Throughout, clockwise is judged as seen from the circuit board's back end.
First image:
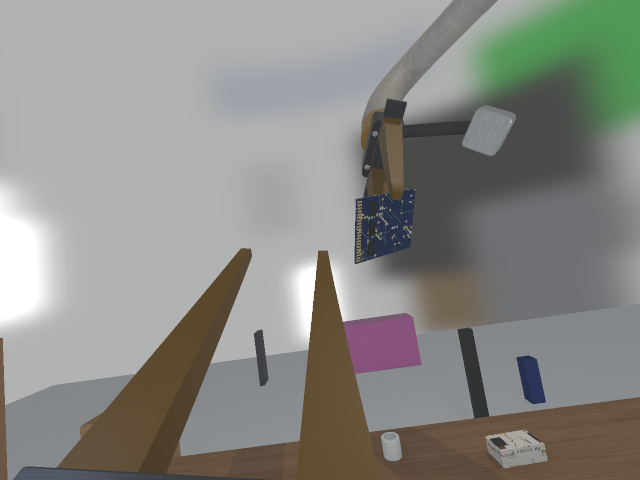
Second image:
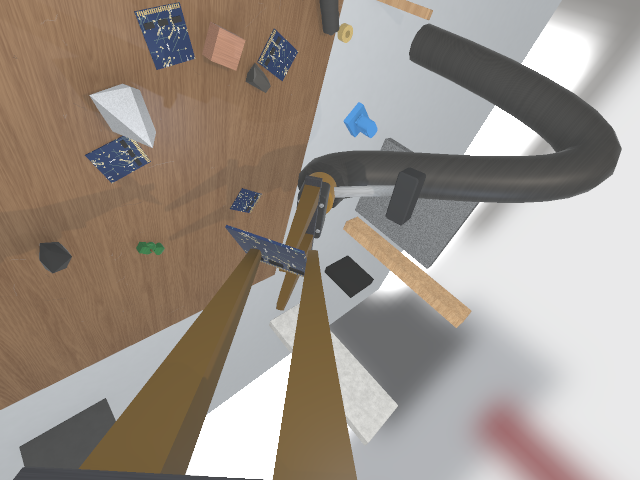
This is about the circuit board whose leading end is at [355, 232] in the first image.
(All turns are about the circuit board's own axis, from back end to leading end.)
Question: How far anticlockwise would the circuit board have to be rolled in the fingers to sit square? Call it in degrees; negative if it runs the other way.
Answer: 18.2
